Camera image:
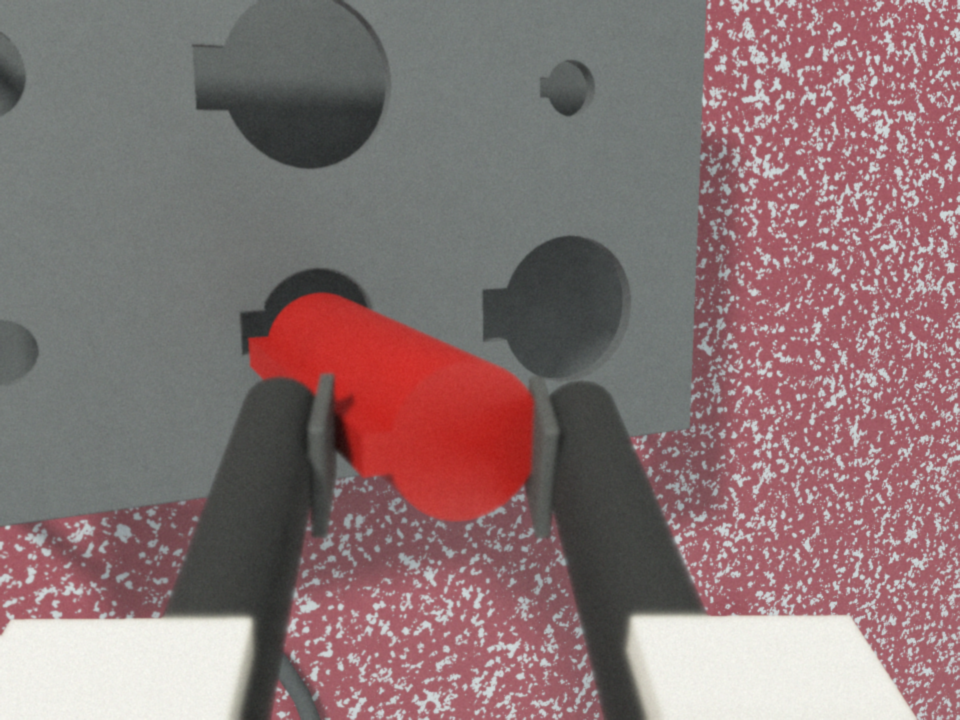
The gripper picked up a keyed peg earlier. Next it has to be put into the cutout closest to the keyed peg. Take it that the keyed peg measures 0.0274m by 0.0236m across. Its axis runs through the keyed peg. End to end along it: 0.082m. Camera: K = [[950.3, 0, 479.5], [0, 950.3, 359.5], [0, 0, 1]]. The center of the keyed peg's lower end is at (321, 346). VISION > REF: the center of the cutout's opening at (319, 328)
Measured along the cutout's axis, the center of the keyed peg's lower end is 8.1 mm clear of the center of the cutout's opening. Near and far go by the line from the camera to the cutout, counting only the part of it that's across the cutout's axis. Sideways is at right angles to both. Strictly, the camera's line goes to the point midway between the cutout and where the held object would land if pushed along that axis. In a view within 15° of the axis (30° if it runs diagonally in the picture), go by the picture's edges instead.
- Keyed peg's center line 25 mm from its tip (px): (353, 367)
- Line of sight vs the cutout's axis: 17 deg
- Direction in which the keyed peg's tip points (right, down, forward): [-0.41, -0.18, 0.90]
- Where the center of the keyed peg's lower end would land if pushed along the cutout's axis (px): (311, 340)
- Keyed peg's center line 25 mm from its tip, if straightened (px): (353, 367)
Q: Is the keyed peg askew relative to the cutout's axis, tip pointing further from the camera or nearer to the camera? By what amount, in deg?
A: 0 deg
